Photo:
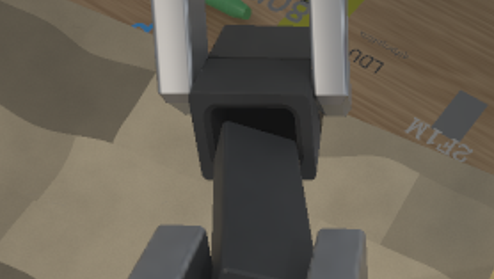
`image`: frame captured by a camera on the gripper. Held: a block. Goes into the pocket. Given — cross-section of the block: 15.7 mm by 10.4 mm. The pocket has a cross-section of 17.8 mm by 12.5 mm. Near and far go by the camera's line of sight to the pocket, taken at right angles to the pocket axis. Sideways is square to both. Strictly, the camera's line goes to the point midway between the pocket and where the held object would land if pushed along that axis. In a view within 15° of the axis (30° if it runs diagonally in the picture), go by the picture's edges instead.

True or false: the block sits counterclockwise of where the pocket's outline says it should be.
False.

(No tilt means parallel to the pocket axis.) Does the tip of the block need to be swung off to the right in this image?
Yes.

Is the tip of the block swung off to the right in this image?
No.

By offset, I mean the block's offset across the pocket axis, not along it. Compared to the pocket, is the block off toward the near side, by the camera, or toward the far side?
Toward the far side, 2 mm.

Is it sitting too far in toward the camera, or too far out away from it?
Too far out away from it

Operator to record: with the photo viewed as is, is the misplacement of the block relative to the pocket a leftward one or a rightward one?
Rightward

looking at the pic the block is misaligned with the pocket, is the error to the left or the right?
to the right

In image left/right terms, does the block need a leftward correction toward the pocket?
Yes
